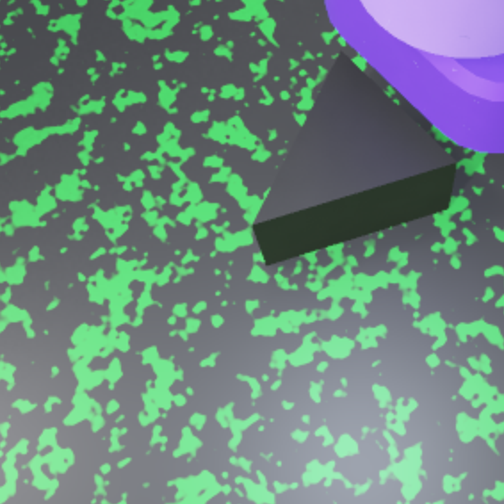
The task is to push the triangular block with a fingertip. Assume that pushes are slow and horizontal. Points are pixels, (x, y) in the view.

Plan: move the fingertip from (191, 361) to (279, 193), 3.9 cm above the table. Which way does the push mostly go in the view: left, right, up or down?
up

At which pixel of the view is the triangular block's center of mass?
(352, 169)

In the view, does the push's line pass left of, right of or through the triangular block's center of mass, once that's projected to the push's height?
Left of it

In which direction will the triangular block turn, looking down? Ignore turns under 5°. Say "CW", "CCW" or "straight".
CW
